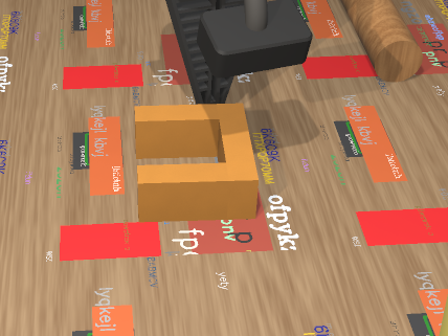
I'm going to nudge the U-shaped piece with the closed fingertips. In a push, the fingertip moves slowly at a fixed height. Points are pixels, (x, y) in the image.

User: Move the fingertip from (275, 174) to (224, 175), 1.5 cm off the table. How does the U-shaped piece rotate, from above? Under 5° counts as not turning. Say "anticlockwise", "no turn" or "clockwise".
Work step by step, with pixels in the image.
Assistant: In the image, it goes mostly left.
The center of mass is at (203, 160).
The push's line passes below the center of mass.
Pushing left, below the center of mass, turns it clockwise.
Answer: clockwise
